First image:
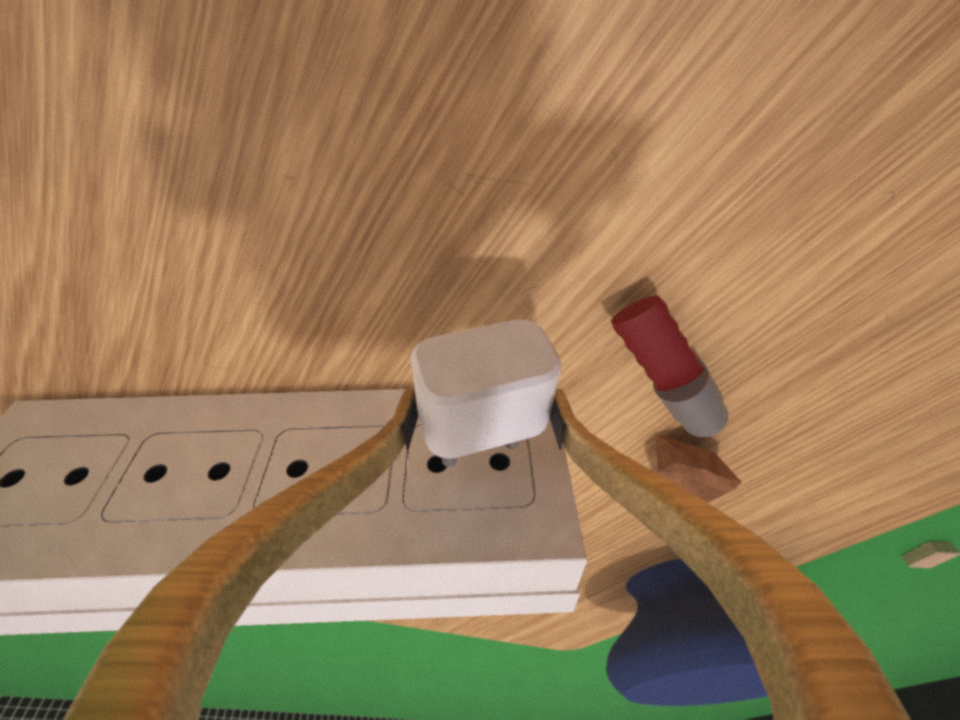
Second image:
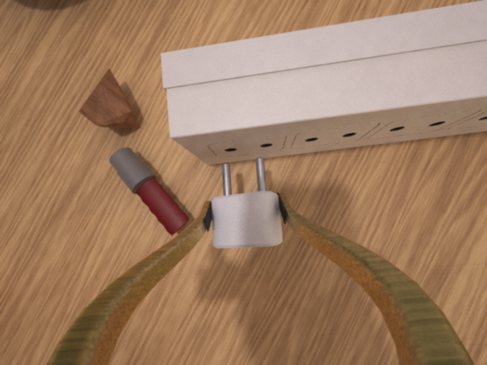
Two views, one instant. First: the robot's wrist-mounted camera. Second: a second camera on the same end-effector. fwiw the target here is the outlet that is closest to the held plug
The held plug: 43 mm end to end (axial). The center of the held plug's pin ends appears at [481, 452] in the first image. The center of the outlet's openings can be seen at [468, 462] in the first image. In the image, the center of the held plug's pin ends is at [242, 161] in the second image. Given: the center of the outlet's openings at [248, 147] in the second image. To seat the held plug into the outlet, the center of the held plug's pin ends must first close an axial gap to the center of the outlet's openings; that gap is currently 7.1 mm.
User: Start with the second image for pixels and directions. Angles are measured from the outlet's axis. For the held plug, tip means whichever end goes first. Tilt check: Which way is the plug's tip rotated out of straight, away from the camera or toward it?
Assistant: The tip is rotated 5° away from the camera.
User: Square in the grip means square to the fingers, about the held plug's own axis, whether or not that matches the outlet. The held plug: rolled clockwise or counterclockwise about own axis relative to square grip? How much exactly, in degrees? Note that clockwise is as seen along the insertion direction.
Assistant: counterclockwise, 18°
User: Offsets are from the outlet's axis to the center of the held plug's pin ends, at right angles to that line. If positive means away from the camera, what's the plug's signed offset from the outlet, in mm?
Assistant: -1.0 mm
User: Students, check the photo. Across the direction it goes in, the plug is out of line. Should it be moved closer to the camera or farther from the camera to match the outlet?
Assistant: Farther
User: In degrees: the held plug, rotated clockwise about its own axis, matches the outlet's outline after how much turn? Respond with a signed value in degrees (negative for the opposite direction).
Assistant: +16
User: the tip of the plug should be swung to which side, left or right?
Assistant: left
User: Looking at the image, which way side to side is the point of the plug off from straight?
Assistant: Right
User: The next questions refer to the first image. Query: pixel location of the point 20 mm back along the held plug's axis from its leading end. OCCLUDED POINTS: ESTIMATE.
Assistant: [483, 413]
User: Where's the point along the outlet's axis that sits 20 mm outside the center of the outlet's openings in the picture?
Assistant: [466, 422]
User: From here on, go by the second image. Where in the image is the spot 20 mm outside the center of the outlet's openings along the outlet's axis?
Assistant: [252, 185]
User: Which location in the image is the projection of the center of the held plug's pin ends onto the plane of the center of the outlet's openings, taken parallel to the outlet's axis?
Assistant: [240, 148]
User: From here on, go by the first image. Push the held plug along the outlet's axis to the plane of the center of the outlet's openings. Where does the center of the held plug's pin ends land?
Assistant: [481, 465]
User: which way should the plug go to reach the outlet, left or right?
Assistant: left
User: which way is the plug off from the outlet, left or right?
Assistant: right
